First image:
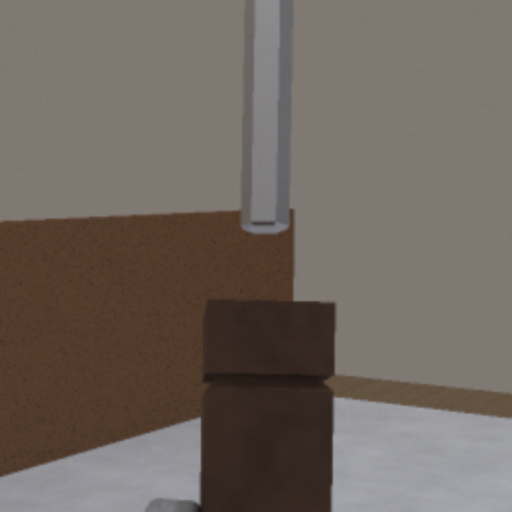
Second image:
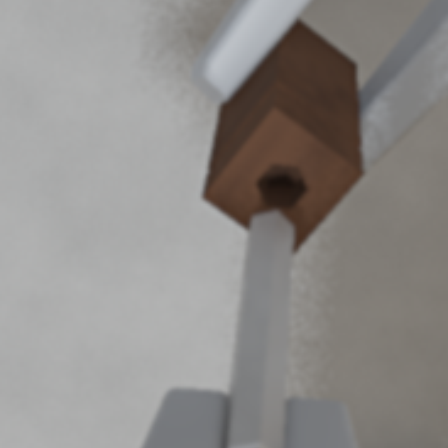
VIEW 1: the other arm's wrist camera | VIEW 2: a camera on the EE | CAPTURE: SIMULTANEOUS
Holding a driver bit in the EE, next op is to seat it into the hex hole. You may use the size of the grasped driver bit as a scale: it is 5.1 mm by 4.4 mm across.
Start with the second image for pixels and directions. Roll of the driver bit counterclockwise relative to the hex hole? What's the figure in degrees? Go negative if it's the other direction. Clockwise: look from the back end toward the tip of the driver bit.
21
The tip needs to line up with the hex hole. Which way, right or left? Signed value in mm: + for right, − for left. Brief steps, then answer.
Tip at [270, 231], hex hole at [281, 186]
Gap along the axis ≈ 8.8 mm
Pushed straight in, it lands at [273, 198]
Its miss has a component of 7.7 px left
Scale that way ≈ 8.99 px/mm
Offset = 7.7 / 8.99 = 0.9 mm
Answer: 0.9
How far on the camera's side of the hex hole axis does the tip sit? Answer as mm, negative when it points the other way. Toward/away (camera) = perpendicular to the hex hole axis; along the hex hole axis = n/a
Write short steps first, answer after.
The second image: tip at [270, 231], hex hole at [281, 186]
The first image: tip at [264, 229], hex hole at [265, 310]
Let g be the gap along the axis, d the offset away from the second image's camera, and s the offset to the right in the second image
s ≈ -0.9 mm
In the second image it looks 4.7 mm out along the axis: 0.38 g + 0.92 d + 0.01 s = 4.7
In the first image it looks 8.4 mm out along the axis: 0.99 g - 0.11 d + 0.09 s = 8.4
Solving: g = 8.7 mm, d = 1.5 mm
Answer: -1.5
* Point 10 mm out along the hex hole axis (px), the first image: [267, 214]
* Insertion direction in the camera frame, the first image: [-0.02, 1.00, 0.01]
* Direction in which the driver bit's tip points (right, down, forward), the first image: [-0.02, 1.00, 0.01]
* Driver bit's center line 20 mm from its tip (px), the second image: [262, 320]
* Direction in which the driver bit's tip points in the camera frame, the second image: [0.09, -0.53, 0.84]
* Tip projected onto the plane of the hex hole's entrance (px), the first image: [263, 312]
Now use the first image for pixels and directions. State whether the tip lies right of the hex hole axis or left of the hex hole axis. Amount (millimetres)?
0.2 mm left
